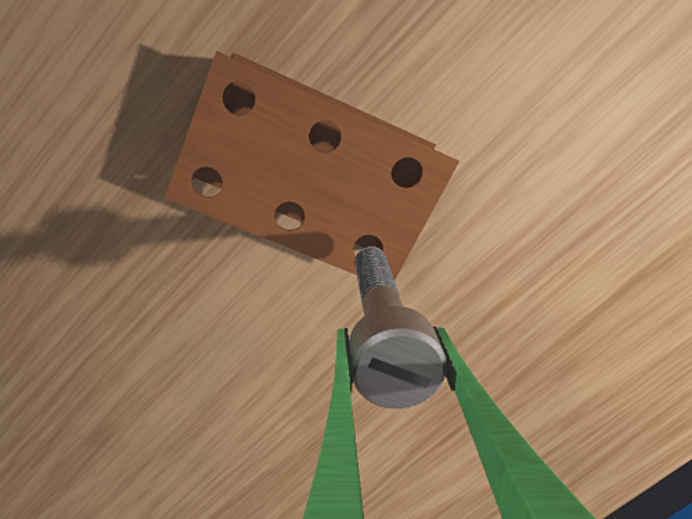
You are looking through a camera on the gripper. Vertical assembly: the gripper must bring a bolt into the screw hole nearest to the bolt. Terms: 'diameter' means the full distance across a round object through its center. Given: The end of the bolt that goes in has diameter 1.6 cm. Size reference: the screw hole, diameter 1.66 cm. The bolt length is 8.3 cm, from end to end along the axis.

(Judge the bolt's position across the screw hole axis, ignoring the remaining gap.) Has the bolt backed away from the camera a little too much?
No

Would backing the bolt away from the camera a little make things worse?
No
